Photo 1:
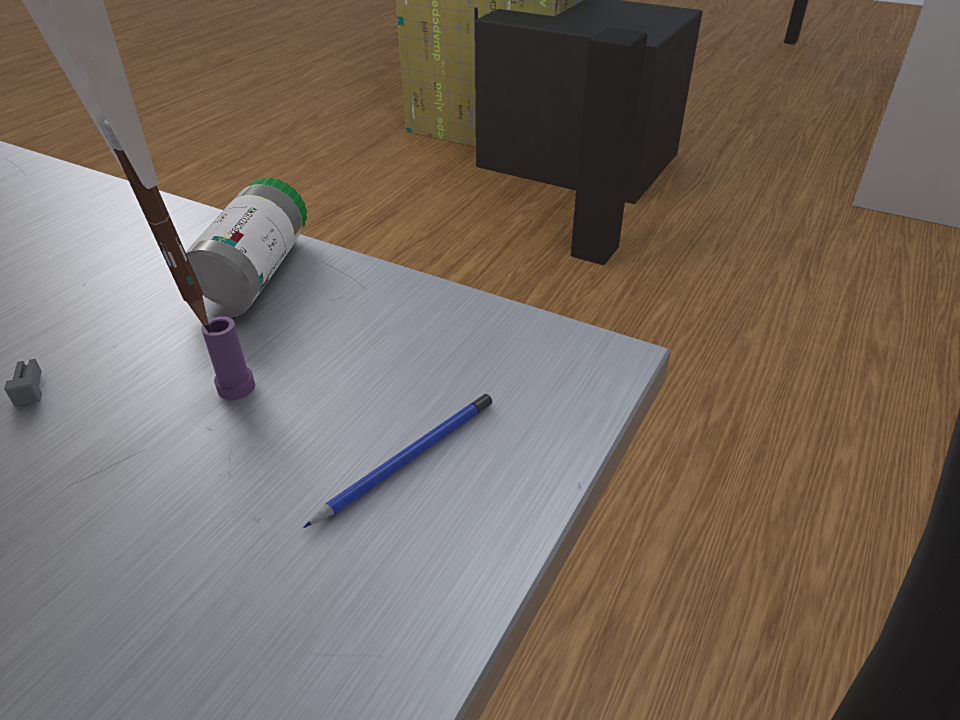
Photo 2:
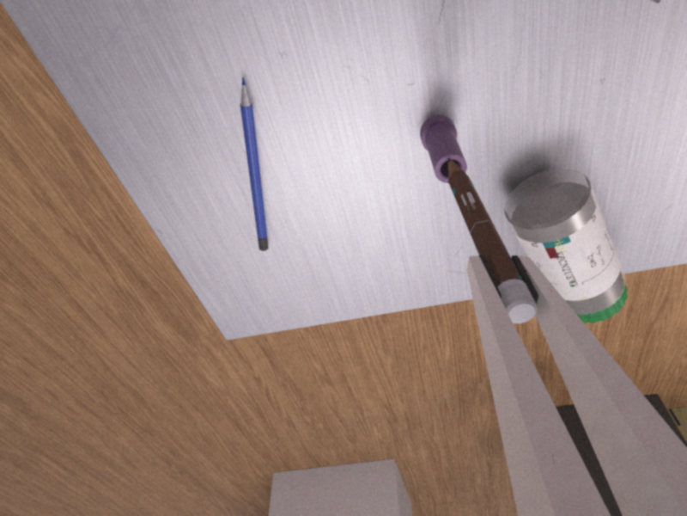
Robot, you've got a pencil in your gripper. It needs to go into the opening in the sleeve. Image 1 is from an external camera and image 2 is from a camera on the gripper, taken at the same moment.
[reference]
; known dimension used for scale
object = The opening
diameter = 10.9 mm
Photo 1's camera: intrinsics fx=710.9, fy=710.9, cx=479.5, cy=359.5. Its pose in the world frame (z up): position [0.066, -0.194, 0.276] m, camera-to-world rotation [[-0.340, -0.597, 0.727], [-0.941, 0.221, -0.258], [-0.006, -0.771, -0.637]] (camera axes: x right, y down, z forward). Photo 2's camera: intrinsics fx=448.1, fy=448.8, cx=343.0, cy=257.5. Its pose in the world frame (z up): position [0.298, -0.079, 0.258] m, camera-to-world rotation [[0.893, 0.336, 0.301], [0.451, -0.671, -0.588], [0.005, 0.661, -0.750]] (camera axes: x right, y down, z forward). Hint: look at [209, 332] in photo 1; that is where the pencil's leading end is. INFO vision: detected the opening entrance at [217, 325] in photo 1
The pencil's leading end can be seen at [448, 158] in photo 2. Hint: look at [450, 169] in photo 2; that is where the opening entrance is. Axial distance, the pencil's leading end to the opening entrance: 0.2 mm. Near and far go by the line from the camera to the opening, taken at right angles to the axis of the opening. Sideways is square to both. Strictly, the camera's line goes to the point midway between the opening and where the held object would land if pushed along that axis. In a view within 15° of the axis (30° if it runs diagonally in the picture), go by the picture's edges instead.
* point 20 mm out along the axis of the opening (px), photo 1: [208, 295]
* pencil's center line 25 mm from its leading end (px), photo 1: [193, 295]
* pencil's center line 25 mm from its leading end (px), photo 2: [458, 179]
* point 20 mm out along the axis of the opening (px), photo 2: [458, 189]
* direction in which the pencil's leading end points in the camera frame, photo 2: [0.00, -0.58, 0.81]
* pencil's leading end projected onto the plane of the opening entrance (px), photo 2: [448, 158]
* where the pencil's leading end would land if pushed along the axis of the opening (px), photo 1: [209, 332]
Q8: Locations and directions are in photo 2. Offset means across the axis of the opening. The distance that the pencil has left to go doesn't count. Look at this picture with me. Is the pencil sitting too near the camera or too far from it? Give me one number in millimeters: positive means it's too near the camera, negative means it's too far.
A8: +7 mm
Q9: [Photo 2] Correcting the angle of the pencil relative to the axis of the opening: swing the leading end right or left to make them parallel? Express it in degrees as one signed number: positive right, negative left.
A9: 2
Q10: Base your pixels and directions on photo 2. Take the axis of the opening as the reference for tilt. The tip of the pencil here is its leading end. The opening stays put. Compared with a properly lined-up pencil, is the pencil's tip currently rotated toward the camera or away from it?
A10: The tip is rotated 5° away from the camera.
